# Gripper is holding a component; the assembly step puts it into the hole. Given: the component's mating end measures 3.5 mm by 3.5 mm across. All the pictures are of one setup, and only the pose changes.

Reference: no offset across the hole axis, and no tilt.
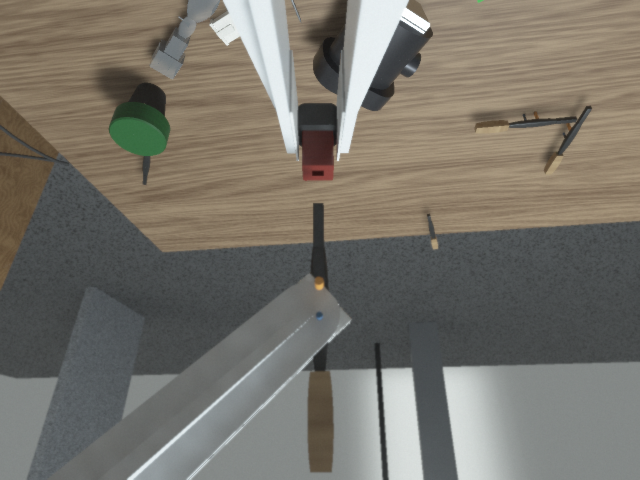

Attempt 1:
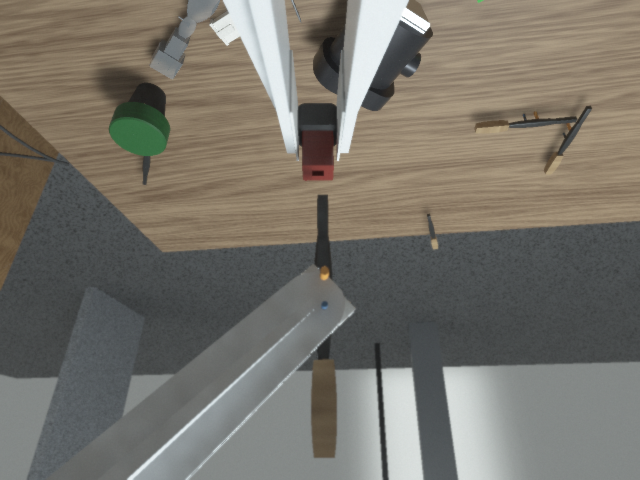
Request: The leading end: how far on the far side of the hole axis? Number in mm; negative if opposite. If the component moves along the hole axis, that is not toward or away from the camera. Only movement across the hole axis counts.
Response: 0.3
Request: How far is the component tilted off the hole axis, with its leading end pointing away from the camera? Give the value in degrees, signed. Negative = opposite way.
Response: -1
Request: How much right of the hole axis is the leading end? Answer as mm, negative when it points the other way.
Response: 1.5
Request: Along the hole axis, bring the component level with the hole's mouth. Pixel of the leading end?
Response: (322, 173)
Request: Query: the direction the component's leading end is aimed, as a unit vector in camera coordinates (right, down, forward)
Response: [-0.01, -0.95, 0.30]

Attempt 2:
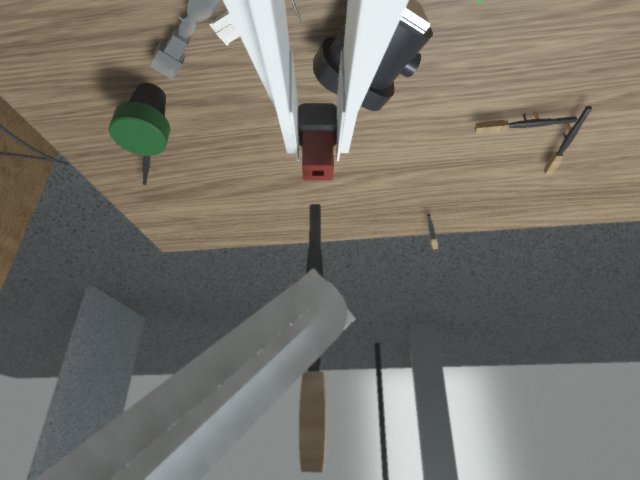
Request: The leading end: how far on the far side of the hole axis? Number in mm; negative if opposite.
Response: 0.8
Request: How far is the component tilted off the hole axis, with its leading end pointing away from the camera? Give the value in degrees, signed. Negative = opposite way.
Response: 0
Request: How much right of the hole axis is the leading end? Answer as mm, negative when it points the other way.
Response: -0.9
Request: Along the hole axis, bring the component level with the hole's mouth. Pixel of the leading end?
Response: (315, 174)
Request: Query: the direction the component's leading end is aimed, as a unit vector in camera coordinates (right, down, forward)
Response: [0.00, -0.95, 0.31]

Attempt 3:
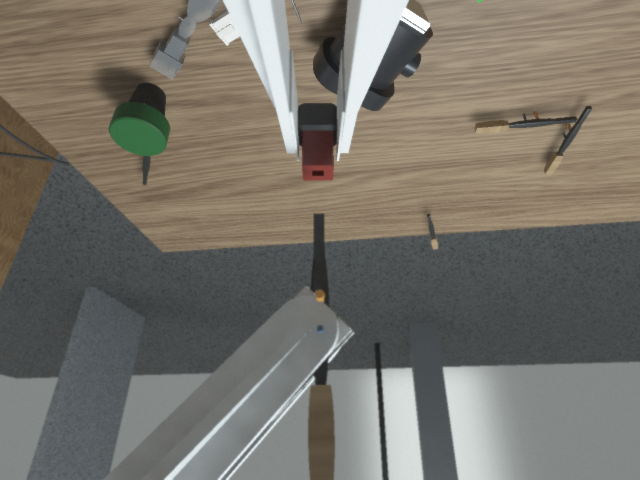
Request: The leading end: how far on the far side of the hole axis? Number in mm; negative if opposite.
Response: 0.0
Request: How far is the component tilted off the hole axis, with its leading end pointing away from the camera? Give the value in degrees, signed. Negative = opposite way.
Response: 0
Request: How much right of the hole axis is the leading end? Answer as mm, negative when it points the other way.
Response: 0.1
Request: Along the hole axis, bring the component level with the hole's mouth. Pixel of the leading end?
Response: (318, 173)
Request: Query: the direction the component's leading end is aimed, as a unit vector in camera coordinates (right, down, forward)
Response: [-0.01, -0.95, 0.31]

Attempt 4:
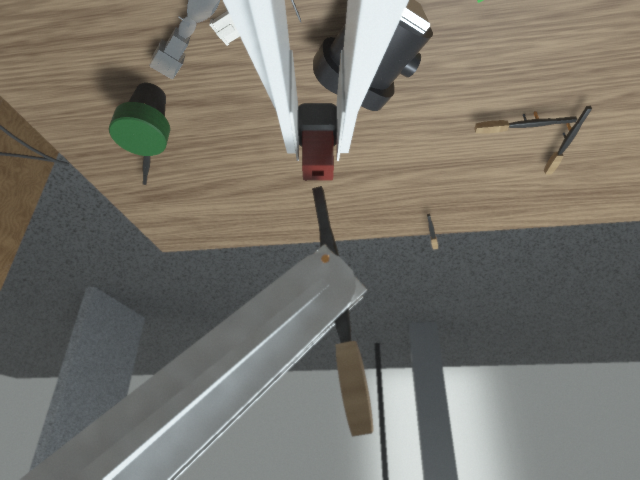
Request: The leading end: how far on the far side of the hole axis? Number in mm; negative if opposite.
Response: 3.5
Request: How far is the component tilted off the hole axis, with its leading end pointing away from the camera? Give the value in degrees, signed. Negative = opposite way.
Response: 0
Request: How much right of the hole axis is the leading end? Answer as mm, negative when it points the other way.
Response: -0.1
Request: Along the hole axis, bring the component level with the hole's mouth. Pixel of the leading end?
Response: (317, 178)
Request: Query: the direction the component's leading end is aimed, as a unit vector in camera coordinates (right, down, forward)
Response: [-0.17, -0.94, 0.31]

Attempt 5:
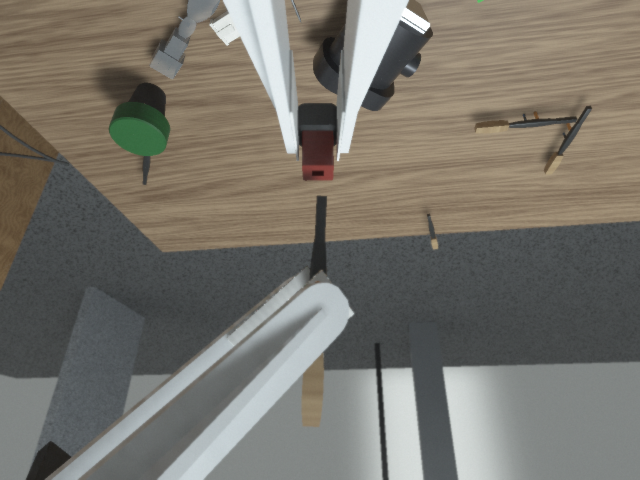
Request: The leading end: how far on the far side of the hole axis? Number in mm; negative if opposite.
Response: 0.9
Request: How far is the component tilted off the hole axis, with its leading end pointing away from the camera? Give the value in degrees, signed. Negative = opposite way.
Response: -21
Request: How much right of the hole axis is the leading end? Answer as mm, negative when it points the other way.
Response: 1.2
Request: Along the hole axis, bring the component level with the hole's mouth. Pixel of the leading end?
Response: (321, 174)
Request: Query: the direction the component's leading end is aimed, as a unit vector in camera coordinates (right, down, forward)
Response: [0.05, -1.00, -0.05]

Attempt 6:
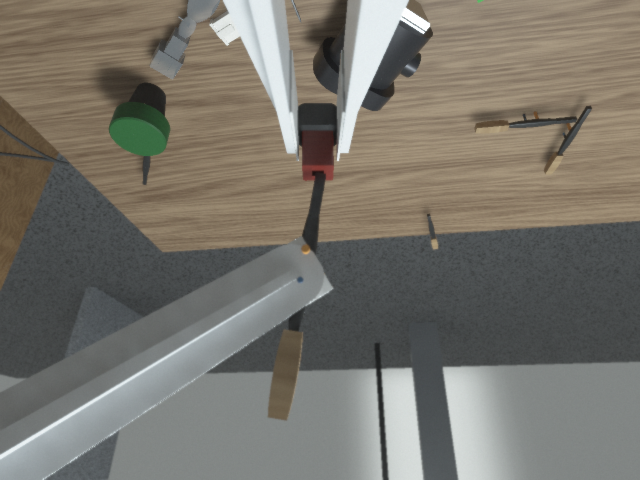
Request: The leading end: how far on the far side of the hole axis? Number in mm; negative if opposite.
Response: -0.1
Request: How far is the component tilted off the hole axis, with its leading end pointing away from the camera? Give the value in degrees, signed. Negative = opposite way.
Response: -6
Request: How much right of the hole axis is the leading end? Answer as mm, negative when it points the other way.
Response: 1.0
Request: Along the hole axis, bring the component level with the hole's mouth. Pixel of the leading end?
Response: (321, 173)
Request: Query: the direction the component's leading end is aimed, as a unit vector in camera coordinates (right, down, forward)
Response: [0.16, -0.96, 0.21]

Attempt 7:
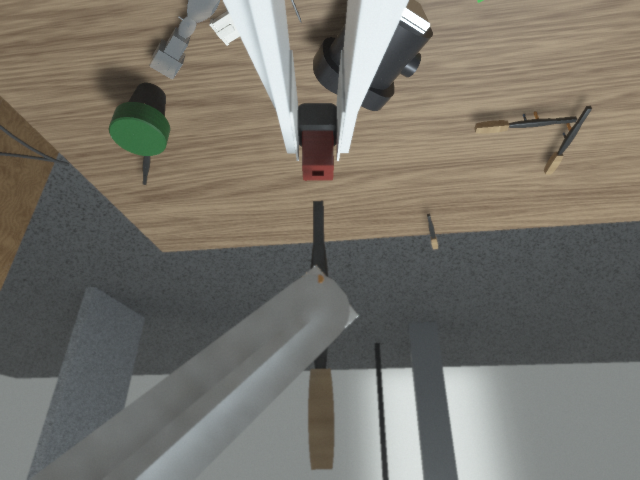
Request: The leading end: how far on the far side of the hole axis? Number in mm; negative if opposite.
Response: -0.2
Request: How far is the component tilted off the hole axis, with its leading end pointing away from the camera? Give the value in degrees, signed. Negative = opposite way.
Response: 0
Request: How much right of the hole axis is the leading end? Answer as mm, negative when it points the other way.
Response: 0.0
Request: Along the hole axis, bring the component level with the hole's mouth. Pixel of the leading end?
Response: (317, 173)
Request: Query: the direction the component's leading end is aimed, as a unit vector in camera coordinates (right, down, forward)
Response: [-0.02, -0.95, 0.31]
